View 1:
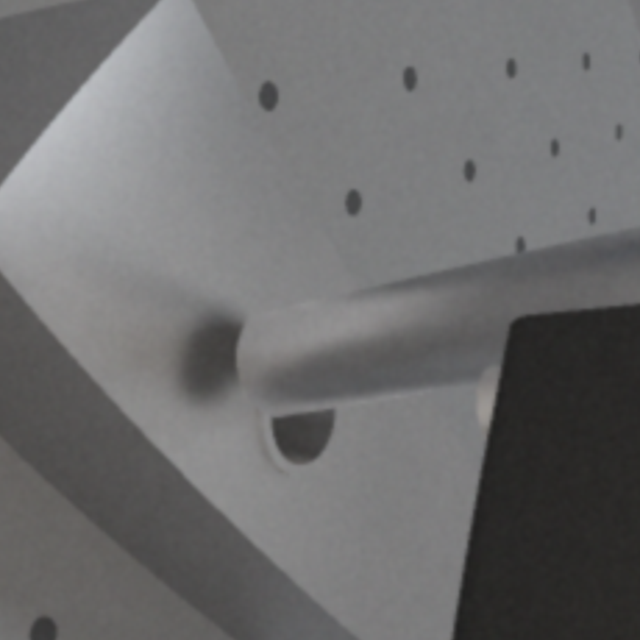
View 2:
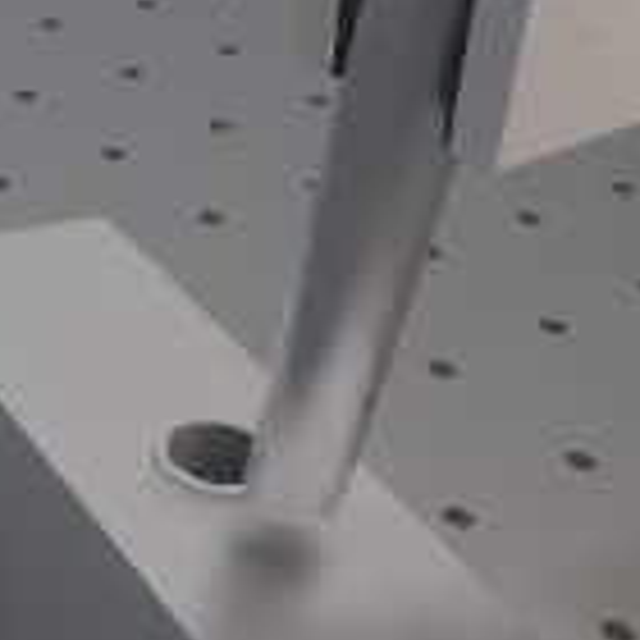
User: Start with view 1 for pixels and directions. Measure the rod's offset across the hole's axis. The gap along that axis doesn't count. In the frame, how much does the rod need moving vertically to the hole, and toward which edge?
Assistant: 5.2 mm, toward the bottom edge
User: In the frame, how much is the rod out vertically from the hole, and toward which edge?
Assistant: 5.2 mm, toward the top edge
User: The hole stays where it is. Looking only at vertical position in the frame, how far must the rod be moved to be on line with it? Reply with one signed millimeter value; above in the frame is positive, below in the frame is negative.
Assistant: -5.2 mm
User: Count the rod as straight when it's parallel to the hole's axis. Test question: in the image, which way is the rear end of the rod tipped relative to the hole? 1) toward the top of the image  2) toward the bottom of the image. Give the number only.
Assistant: 1
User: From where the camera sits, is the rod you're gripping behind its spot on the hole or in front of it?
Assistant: In front
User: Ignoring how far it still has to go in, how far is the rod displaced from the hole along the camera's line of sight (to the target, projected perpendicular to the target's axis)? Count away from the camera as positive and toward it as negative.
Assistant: -11.3 mm
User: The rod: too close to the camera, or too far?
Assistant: Too close
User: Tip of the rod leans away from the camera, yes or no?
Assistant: Yes
